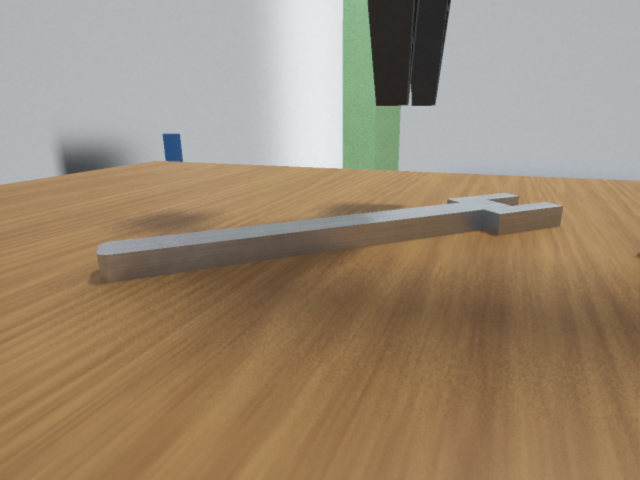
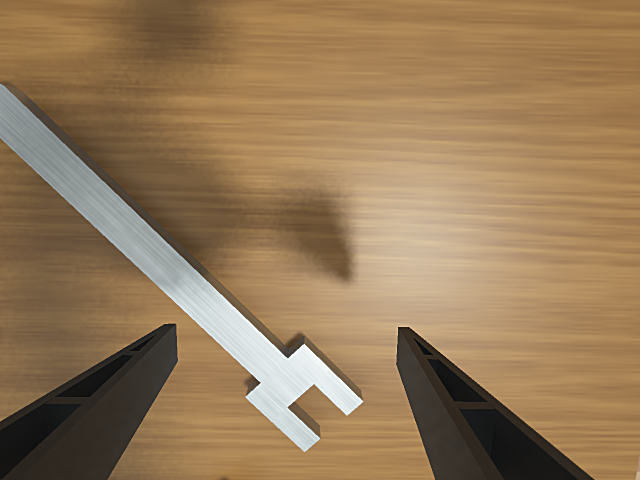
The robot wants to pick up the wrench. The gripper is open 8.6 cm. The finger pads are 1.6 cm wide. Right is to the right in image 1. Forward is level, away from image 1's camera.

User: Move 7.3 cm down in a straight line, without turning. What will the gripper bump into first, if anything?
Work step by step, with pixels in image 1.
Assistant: Path of the gripper's tip: (410, 105) to (404, 223)
Height above the table: 6.8 cm to -0.5 cm
After 5.6 cm, a finger hits the wrench at (376, 212).
Answer: The wrench
